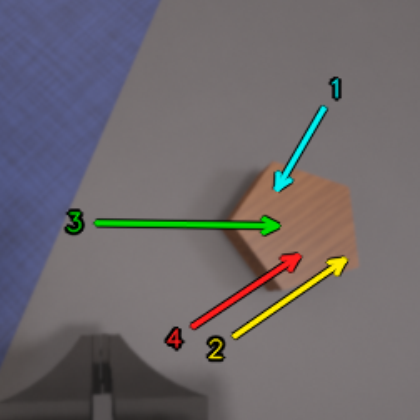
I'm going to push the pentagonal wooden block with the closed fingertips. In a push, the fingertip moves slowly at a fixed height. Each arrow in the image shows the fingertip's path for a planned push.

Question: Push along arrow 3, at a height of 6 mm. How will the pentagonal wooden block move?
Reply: It slides along with almost no turn.
